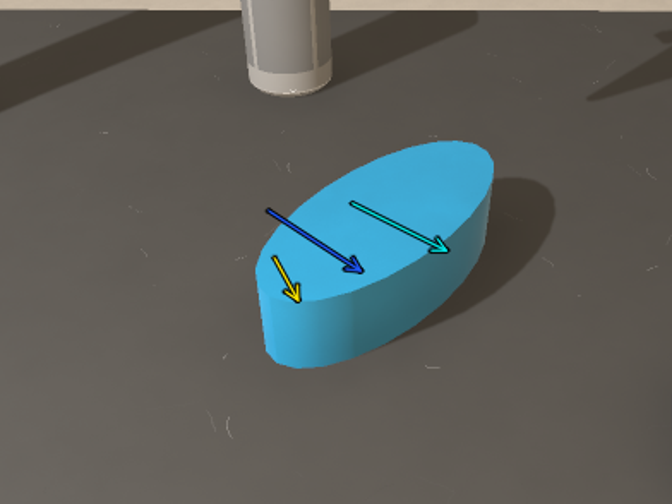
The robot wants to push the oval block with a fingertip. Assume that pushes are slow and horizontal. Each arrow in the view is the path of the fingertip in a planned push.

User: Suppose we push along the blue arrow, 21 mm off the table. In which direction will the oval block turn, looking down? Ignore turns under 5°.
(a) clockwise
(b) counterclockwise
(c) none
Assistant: b
